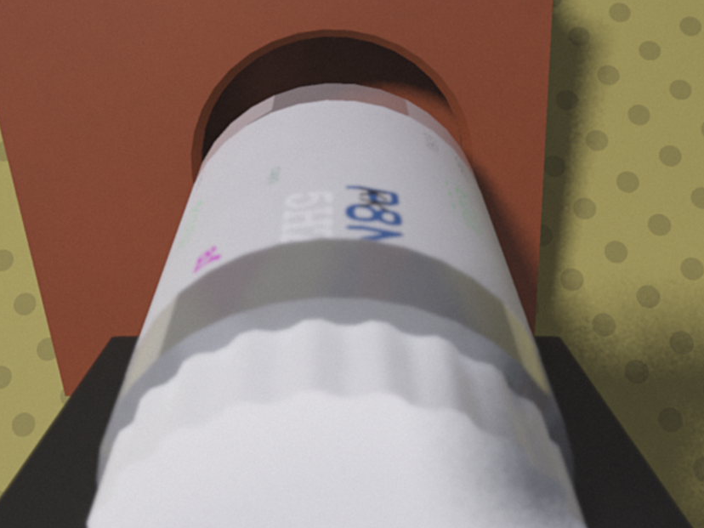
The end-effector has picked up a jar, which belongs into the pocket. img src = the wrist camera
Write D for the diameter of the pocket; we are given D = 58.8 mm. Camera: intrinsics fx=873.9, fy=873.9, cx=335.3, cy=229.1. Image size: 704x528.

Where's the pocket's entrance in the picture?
[332, 169]
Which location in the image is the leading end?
[335, 218]
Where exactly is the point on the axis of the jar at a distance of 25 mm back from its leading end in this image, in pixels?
[335, 282]
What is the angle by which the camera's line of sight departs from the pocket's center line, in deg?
23
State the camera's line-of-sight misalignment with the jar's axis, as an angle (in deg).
26
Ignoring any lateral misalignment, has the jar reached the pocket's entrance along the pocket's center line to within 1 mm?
No
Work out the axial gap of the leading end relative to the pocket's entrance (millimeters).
24
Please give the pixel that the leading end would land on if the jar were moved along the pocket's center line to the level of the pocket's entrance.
[335, 170]
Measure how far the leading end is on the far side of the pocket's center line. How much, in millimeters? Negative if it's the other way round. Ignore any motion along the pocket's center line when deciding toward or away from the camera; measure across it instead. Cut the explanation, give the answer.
0
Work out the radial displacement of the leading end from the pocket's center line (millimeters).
1
